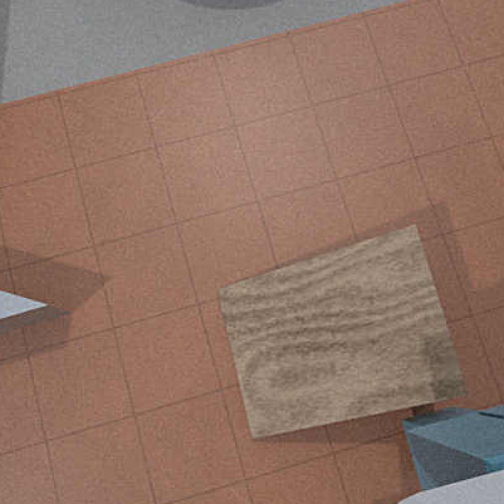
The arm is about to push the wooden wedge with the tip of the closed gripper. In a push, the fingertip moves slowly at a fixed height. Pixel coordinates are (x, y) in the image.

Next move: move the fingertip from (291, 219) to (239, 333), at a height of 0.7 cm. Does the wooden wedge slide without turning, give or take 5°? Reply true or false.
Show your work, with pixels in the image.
In the image, it goes mostly down.
The center of mass is at (353, 331).
The push's line passes left of the center of mass.
Pushing down, left of the center of mass, turns it counterclockwise.
Answer: false
